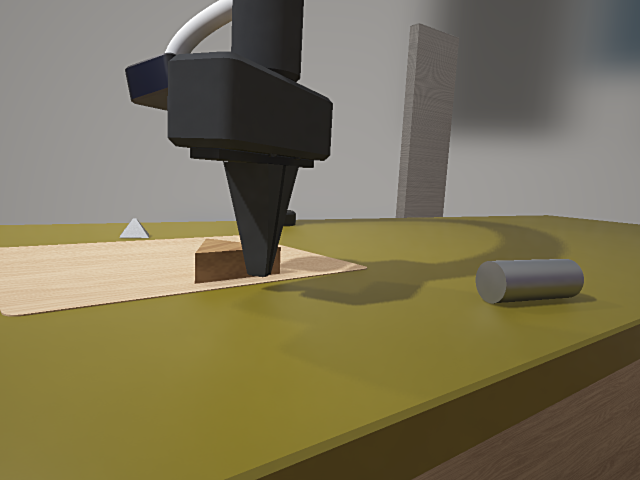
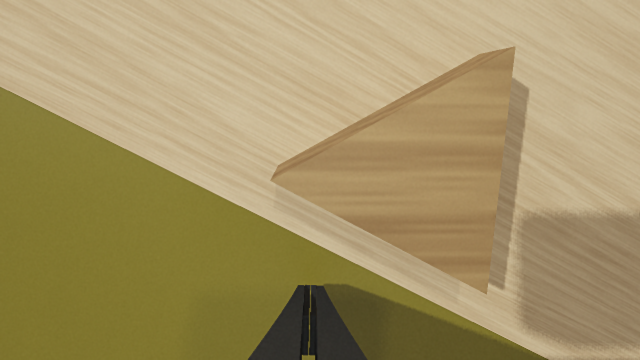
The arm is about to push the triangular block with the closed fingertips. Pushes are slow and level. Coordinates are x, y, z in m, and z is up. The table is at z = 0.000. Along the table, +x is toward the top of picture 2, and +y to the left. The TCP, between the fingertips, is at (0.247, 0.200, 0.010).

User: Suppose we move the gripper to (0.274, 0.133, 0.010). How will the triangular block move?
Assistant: It slides, and turns counterclockwise by about 40° (seen from above).
